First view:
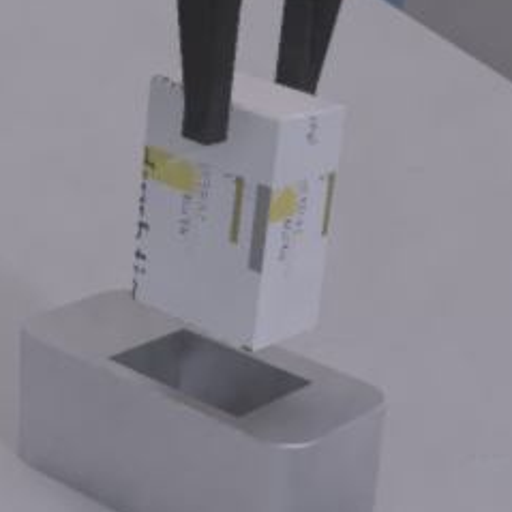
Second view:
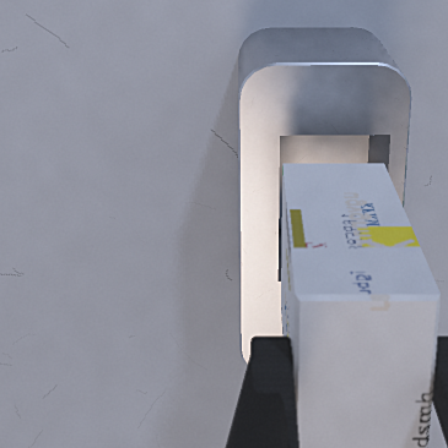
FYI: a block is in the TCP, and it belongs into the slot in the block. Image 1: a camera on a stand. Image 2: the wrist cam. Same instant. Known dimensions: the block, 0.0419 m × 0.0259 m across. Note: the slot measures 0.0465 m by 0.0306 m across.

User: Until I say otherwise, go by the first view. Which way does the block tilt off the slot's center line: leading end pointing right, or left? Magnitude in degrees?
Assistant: left, 1.8 degrees

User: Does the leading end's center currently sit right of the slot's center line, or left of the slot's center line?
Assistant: right

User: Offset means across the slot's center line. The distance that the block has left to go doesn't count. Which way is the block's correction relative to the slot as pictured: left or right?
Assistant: Left

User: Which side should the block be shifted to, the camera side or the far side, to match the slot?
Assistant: The camera side, 1.2 mm.

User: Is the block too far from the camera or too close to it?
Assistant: Too far from the camera, by 1.2 mm.
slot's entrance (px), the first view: x=209, y=370
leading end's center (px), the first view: x=222, y=314
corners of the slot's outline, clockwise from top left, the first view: x=105, y=358, x=184, y=328, x=313, y=382, x=238, y=418
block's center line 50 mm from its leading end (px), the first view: x=243, y=132
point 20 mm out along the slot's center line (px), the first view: x=214, y=300
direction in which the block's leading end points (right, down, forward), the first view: [-0.13, 0.93, 0.34]
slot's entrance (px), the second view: x=332, y=210
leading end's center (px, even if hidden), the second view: x=330, y=235
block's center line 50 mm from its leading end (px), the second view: x=355, y=357
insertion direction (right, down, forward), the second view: [-0.02, -0.31, 0.95]
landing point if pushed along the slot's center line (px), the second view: x=324, y=207
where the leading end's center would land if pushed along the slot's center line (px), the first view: x=218, y=369

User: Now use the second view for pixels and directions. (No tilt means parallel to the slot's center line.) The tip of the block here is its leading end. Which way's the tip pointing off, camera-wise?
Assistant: Away from the camera.

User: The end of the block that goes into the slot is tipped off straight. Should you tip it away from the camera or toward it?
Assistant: toward

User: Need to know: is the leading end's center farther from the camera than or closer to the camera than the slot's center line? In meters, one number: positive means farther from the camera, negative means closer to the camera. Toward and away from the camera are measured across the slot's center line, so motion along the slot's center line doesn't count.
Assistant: -0.0016

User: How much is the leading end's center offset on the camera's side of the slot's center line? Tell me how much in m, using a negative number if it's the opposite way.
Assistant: 0.0016
